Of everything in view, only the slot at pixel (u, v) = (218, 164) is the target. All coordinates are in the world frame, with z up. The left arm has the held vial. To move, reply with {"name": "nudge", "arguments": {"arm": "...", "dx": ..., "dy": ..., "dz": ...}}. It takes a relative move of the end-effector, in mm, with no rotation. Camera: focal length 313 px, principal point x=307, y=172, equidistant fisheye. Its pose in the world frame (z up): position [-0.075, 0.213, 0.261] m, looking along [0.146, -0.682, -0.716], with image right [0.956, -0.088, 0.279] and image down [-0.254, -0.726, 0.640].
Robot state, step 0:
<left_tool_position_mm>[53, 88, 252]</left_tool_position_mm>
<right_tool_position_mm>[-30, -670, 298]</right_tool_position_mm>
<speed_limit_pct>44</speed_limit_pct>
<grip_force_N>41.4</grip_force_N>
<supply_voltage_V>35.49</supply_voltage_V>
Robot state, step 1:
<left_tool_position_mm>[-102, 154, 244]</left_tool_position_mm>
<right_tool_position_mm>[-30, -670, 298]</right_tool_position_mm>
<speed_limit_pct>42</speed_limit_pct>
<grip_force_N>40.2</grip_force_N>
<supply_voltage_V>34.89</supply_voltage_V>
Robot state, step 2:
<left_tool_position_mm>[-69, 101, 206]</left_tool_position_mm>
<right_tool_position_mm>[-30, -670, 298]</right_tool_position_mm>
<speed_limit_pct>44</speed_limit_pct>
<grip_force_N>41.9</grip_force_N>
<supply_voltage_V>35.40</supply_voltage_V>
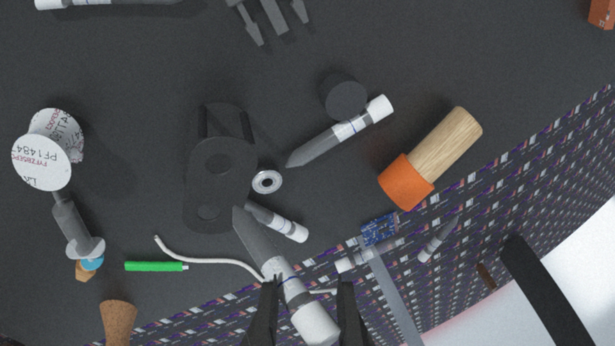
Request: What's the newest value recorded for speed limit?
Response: 44%
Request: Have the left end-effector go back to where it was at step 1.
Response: {"name": "nudge", "arguments": {"arm": "left", "dx": -33, "dy": 53, "dz": 38}}
